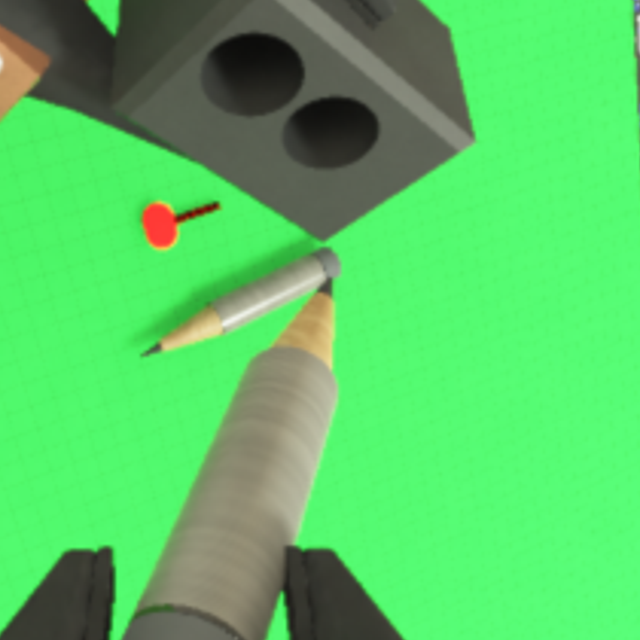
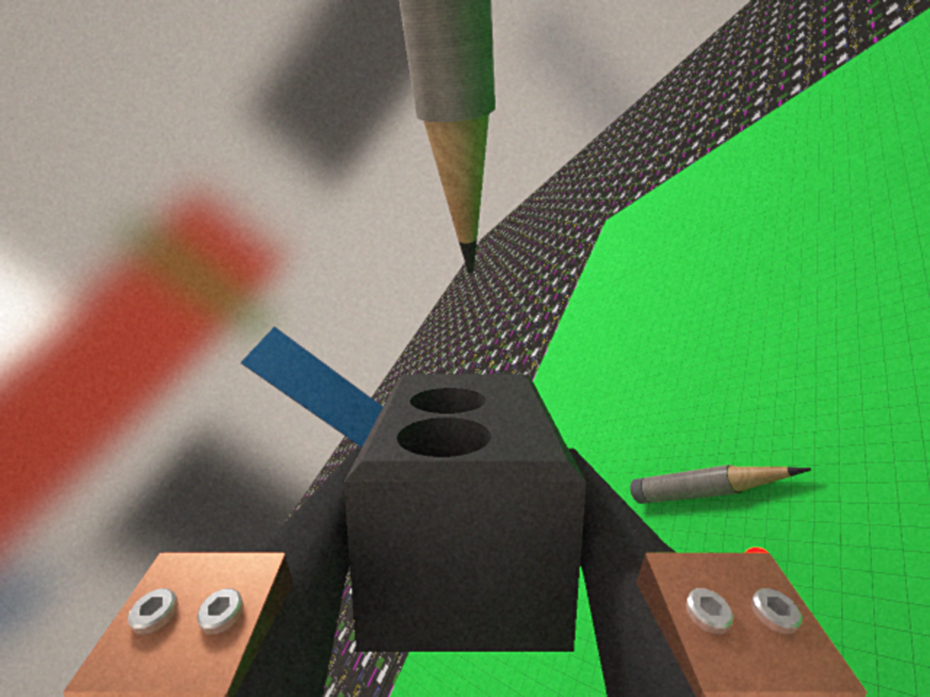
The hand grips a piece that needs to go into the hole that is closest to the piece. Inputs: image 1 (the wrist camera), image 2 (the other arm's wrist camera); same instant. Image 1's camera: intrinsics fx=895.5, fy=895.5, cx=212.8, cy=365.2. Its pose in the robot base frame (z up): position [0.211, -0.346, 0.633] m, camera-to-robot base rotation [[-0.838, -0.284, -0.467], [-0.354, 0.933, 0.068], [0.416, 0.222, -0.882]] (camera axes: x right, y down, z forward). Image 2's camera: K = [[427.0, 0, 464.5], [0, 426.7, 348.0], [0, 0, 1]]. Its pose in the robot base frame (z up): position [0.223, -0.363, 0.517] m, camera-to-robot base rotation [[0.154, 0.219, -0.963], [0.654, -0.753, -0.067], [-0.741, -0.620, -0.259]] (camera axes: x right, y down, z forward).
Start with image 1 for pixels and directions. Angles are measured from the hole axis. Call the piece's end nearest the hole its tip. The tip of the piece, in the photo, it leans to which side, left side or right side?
right
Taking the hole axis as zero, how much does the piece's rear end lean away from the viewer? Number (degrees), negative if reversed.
-26
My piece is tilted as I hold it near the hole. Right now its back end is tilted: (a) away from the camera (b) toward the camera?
b
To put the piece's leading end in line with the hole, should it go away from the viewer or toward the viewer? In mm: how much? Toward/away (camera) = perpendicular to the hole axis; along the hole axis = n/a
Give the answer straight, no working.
toward, 4.9 mm
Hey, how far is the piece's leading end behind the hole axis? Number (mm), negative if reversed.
4.9
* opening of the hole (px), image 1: (330, 134)
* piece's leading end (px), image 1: (329, 281)
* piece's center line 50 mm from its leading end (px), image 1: (260, 465)
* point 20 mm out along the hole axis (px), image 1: (339, 216)
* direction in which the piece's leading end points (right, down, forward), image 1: [0.28, -0.54, 0.79]
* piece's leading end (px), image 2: (470, 271)
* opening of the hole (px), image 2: (448, 399)
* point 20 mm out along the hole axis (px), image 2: (447, 315)
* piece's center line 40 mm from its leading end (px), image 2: (451, 60)
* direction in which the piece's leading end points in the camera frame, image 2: [0.09, 0.75, 0.65]
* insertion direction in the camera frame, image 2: [0.00, 0.98, 0.22]
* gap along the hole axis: 29.8 mm
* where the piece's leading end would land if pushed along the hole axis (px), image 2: (470, 396)
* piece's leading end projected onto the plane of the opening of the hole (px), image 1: (317, 155)
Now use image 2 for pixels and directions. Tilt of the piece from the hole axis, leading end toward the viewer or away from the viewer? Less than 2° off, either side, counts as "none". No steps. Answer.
away
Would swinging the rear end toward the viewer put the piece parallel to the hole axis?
no
